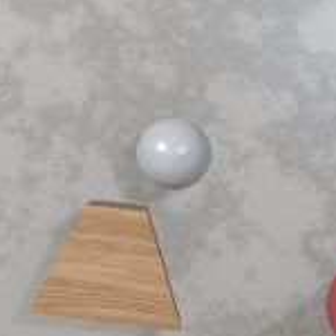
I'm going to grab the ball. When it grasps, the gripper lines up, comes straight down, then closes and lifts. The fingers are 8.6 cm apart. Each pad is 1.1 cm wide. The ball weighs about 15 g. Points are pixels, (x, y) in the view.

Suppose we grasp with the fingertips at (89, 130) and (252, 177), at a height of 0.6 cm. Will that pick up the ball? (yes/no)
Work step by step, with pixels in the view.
Way in: clear.
The fingers overlap it by 3.0 cm from their tips.
Width at the pads: 3.5 cm
Once gripped, the pads press on it head-on.
Weight: about 15 g
Center of mass: (174, 153), 0.1 cm horizontally from the middle of where it's gripped
The pads can hold that.
Answer: yes
